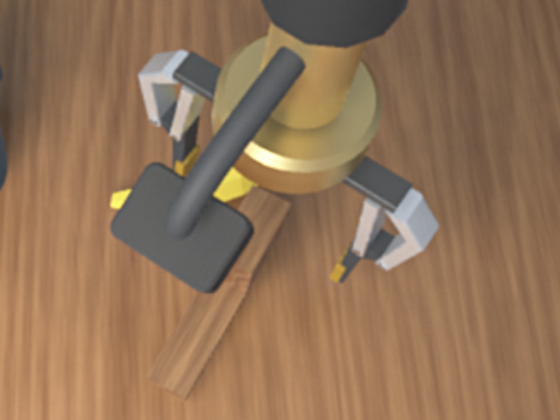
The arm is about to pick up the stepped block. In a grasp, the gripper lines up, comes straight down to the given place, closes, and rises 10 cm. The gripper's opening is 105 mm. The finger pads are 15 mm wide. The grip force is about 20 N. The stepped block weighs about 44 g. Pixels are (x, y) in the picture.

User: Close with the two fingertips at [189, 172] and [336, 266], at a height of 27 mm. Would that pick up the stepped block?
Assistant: Yes
